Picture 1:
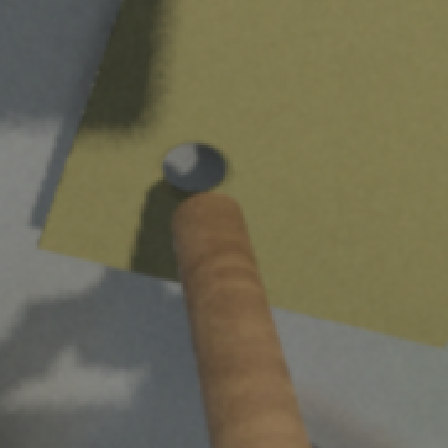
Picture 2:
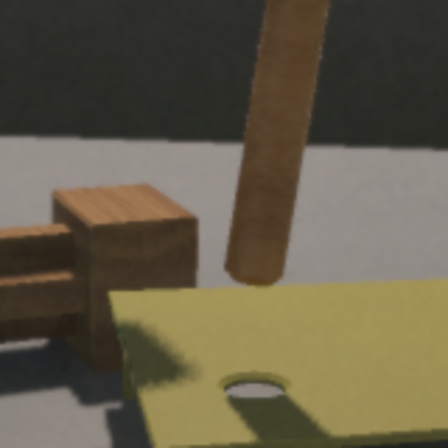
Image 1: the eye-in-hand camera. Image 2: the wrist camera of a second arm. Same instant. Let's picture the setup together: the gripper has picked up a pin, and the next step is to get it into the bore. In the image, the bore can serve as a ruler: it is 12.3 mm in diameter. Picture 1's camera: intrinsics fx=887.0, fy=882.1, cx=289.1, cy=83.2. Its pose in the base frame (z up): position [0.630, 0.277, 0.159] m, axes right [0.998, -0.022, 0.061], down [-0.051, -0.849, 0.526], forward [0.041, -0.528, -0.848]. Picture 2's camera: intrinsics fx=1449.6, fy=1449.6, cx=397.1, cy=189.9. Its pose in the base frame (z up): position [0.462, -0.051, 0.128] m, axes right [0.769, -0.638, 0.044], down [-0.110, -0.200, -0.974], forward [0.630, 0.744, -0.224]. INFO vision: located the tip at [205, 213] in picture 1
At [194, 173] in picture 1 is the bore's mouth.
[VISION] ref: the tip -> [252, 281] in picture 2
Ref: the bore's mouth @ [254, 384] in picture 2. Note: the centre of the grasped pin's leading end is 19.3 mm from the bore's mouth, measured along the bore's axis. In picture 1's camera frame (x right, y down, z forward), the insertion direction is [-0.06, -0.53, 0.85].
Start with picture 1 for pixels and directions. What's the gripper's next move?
Tilt the pin's tail end 10° left, pivoting on its tip. Move the pin 2.2 mm left and 6.3 mm away from the camera. Then slide it straight in.
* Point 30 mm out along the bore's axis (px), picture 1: [188, 286]
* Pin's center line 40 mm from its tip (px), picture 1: [251, 407]
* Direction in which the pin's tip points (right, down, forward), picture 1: [-0.23, -0.51, 0.83]
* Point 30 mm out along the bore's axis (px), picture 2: [258, 239]
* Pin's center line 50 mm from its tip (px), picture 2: [292, 35]
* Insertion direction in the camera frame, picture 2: [-0.04, 0.97, 0.22]
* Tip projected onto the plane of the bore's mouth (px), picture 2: [249, 372]
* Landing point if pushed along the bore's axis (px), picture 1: [207, 146]

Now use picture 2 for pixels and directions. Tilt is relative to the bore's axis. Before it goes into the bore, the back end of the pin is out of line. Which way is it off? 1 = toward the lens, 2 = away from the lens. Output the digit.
2

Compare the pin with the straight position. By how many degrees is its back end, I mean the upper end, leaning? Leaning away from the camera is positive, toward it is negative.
+5°
